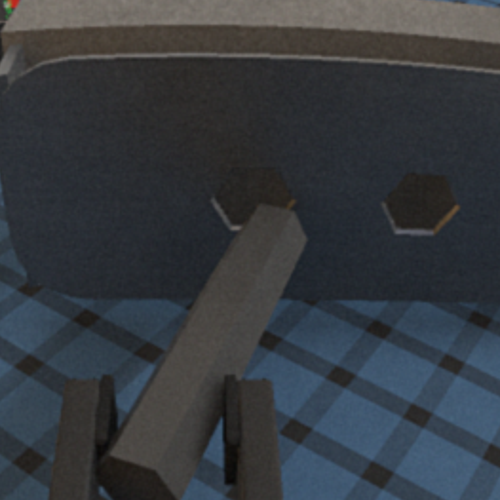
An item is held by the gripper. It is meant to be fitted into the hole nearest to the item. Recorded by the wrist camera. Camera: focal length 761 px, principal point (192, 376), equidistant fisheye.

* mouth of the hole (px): (253, 200)
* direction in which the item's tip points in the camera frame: [0.36, -0.66, 0.65]
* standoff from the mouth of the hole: 4.4 mm
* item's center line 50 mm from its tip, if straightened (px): (295, 386)
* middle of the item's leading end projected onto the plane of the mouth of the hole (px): (273, 221)
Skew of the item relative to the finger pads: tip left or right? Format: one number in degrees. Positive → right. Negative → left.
+21
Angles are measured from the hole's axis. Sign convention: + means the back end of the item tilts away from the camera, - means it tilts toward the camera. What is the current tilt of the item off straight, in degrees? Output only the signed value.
-5
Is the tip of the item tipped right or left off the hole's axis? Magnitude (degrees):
right, 21°
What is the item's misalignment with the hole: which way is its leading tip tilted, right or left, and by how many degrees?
Right, 21 degrees
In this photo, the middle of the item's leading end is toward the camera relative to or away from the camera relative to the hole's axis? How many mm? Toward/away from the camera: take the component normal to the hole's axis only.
away, 6.8 mm
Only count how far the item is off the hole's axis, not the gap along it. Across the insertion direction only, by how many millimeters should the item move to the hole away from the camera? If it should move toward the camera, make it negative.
-6.8 mm
